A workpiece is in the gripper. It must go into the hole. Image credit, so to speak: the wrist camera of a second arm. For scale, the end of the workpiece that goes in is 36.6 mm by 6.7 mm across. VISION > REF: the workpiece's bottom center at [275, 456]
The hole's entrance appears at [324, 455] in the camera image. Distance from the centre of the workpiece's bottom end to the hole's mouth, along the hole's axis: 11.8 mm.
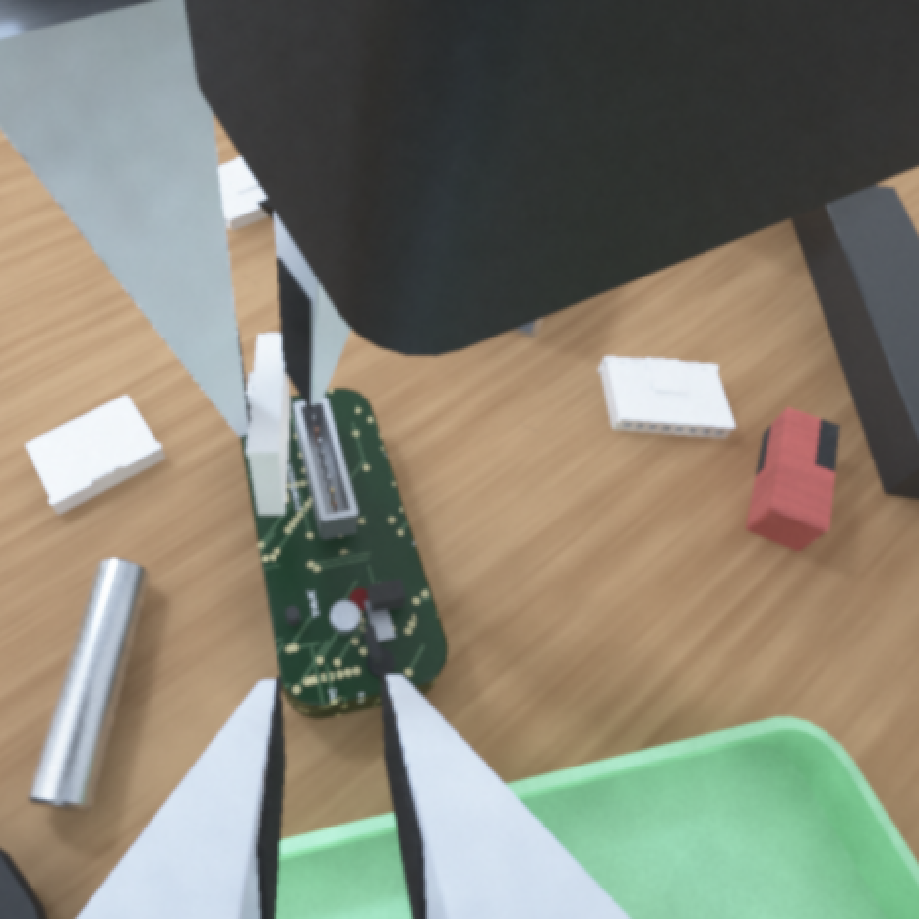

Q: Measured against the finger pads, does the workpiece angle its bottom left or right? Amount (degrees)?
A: Left, 2 deg
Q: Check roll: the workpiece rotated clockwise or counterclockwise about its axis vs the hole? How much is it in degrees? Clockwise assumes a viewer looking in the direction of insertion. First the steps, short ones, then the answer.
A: Across its bottom, its midline runs from [263, 456] to [288, 456]
Matched to the hole, that would run from [263, 458] to [287, 454]
So it's rolled about 12° clockwise
Answer: Clockwise, 12 deg
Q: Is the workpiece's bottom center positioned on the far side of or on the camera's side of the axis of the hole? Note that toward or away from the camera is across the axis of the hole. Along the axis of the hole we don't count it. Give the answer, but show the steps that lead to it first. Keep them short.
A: Bottom at [275, 456], hole at [324, 455]
Gap along the axis ≈ 11.8 mm
Pushed straight in, it lands at [277, 478]
Its miss has a component of 21.6 px towards the camera
Scale that way ≈ 3.04 px/mm
Offset = 21.6 / 3.04 = 7.1 mm
Answer: Camera's side
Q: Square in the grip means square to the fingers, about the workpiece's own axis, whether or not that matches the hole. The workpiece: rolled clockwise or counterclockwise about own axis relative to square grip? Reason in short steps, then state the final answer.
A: Across its bottom, its midline runs from [263, 456] to [288, 456]
Square in the fingers, that would run from [264, 461] to [286, 451]
So it's rolled about 28° clockwise
Answer: Clockwise
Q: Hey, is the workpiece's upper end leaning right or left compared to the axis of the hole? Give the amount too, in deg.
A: Left, 1 deg
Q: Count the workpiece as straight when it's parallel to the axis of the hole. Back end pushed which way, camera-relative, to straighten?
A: Toward the camera.
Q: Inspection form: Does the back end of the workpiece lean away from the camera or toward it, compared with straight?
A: The back end leans 6° away from the camera.
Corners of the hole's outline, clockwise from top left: [300, 406], [322, 402], [351, 509], [325, 514]
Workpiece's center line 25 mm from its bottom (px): [268, 392]
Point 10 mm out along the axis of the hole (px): [324, 436]
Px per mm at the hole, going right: 3.5
